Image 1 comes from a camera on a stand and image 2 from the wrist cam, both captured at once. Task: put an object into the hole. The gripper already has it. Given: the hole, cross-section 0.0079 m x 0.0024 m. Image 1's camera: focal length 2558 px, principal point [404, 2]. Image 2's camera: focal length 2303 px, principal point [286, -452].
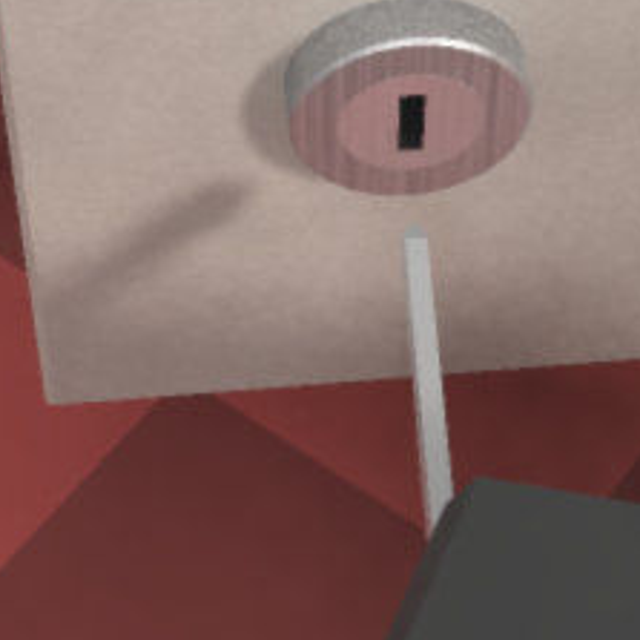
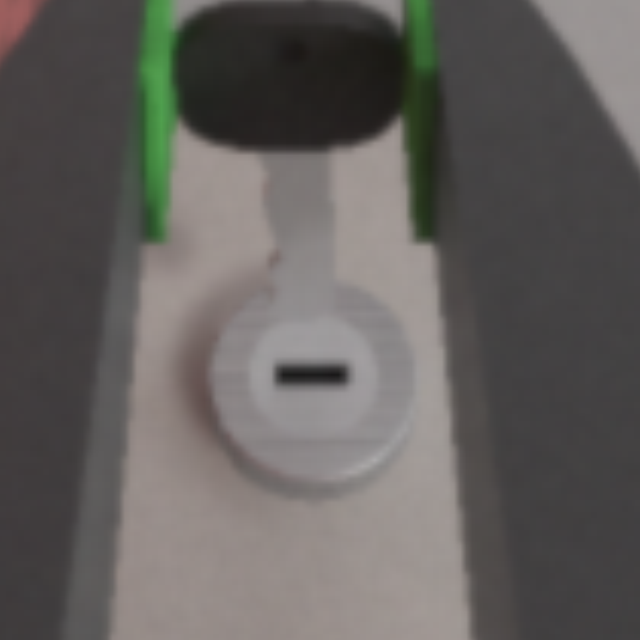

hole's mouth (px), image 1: [411, 122]
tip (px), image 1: [411, 234]
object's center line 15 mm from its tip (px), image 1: [425, 380]
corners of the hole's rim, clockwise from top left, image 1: [399, 95], [426, 93], [423, 149], [397, 151]
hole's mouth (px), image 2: [313, 374]
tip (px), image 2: [300, 313]
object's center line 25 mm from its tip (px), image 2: [293, 184]
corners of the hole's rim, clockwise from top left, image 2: [275, 363], [350, 363], [351, 385], [275, 386]
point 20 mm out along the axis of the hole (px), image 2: [314, 286]
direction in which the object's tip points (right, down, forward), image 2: [0.03, 0.72, 0.70]
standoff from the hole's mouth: 11.5 mm
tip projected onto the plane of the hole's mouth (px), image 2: [300, 363]
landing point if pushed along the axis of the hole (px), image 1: [397, 133]

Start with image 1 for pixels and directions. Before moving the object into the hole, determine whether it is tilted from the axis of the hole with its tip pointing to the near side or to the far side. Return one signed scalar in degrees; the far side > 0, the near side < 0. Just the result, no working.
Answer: -1

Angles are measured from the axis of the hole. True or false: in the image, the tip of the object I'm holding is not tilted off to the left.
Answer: True

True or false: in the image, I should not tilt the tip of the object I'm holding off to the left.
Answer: False

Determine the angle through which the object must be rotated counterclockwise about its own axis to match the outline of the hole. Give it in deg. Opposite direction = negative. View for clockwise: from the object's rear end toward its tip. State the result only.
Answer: 0

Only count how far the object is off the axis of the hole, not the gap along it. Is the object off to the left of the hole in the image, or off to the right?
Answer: It's off to the left.

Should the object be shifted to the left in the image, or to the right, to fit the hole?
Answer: It should be shifted to the right.

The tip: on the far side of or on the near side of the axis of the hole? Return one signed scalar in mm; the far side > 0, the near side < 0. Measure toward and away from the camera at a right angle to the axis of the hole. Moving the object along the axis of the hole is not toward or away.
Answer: 1.2

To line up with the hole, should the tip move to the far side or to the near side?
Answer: near side

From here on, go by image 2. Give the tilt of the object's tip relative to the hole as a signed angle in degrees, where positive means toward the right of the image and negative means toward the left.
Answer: +2°

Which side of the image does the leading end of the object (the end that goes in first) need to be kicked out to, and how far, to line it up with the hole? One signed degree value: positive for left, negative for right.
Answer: 2°

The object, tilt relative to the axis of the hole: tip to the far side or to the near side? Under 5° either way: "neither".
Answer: neither

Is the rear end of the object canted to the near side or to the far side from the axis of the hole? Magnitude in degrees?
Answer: far side, 2°

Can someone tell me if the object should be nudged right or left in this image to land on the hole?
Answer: It should be nudged right.

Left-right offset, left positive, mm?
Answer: 1.4 mm
